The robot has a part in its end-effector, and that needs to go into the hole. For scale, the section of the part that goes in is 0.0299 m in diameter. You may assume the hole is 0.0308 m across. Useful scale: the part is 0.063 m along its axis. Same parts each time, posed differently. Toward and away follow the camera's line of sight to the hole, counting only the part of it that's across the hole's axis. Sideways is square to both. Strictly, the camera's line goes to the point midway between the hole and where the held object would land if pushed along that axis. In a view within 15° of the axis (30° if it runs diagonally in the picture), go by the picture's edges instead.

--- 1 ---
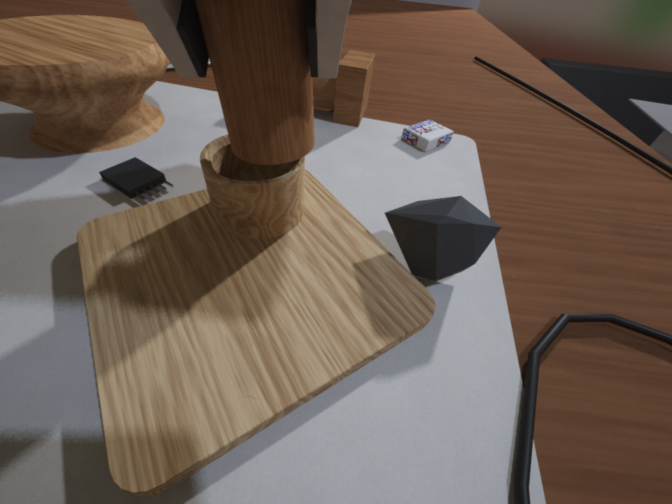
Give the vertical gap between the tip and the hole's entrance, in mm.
4.6

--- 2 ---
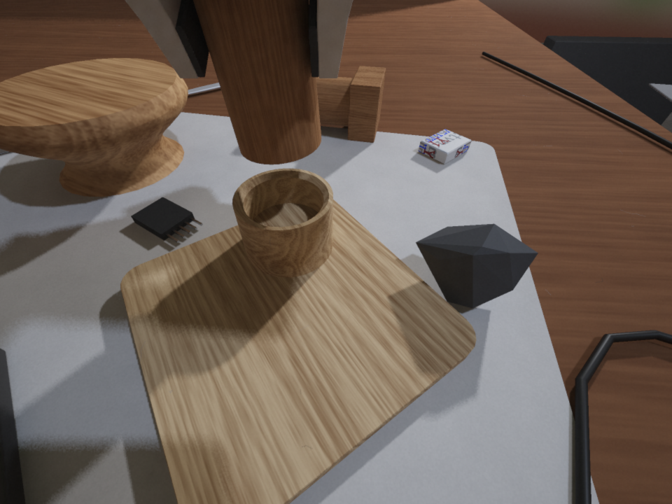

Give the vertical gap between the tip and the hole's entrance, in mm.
15.8

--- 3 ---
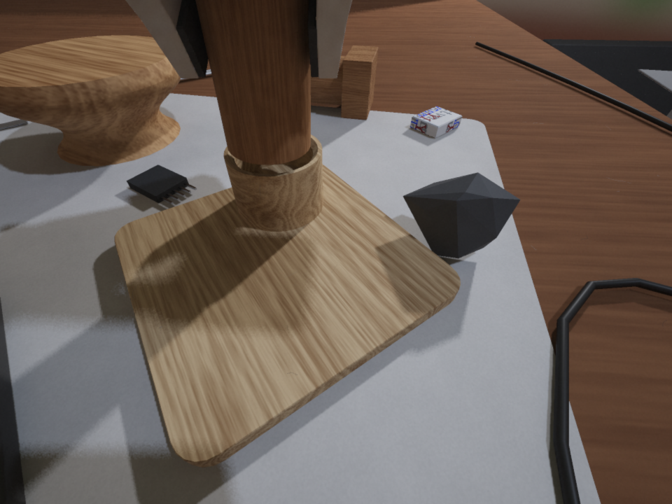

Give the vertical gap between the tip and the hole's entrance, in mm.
5.5

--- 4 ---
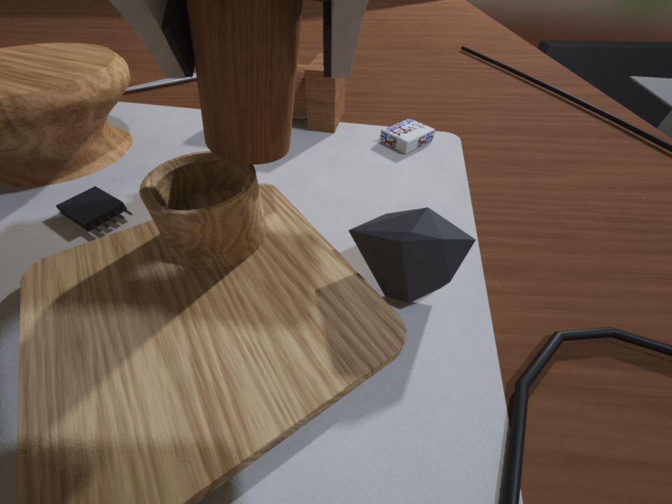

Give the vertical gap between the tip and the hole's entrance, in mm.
5.4

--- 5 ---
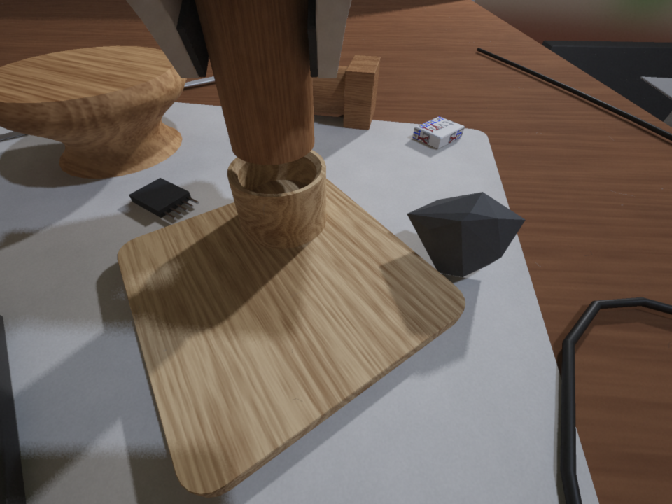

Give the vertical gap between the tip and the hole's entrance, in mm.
10.0

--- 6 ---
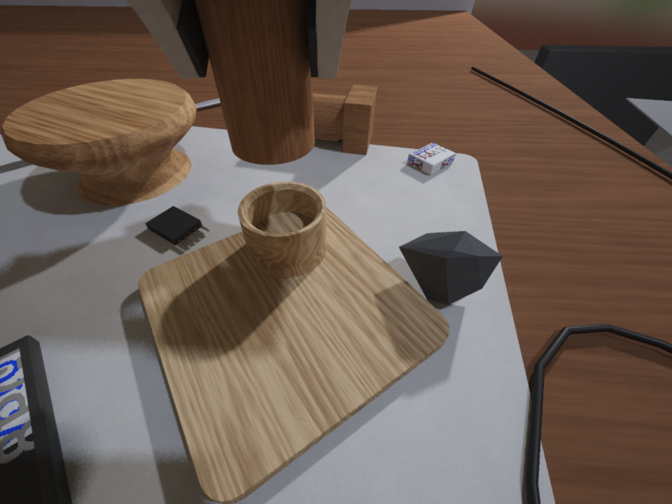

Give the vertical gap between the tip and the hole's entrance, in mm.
28.9
